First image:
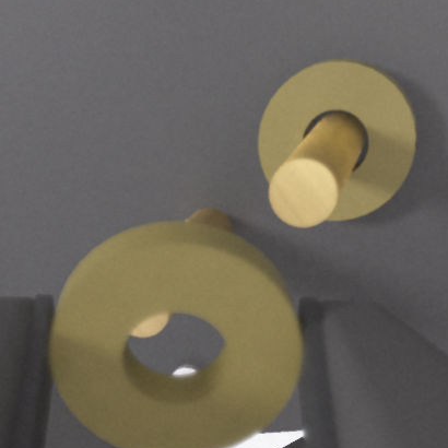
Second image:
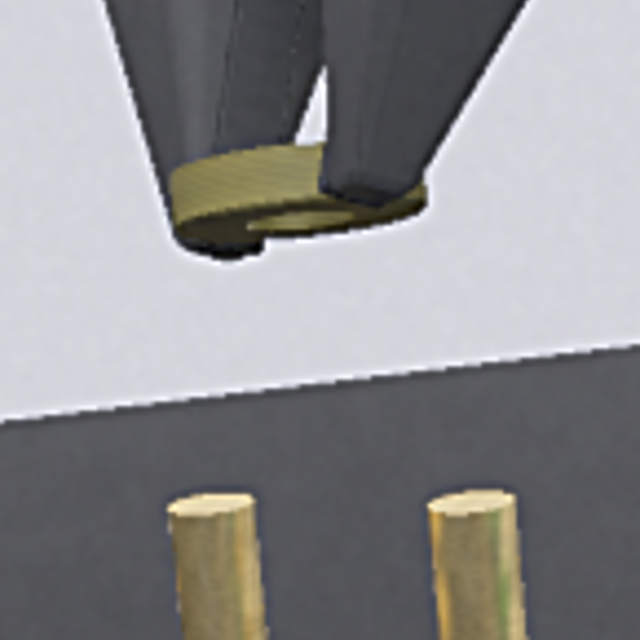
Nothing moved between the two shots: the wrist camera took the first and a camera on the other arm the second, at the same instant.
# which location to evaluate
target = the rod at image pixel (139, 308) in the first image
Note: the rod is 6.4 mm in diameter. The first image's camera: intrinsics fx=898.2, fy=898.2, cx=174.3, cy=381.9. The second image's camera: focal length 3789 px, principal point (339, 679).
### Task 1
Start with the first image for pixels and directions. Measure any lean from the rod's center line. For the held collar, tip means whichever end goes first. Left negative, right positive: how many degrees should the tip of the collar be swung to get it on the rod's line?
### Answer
15°
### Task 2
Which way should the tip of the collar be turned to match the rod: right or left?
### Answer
Right
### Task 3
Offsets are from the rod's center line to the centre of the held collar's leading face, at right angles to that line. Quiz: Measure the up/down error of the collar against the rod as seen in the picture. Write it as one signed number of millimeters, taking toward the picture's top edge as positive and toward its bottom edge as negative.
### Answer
+6 mm
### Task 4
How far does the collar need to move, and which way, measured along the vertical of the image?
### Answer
6 mm toward the bottom
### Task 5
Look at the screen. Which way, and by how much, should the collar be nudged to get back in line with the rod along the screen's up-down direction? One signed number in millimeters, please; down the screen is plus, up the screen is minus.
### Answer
+6 mm
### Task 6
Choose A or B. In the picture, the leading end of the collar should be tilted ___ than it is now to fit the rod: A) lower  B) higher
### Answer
A
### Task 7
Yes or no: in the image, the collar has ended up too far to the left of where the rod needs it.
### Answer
No
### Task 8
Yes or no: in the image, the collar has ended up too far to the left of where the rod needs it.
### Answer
No
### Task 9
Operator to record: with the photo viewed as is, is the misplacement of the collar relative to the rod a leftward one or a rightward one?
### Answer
Rightward
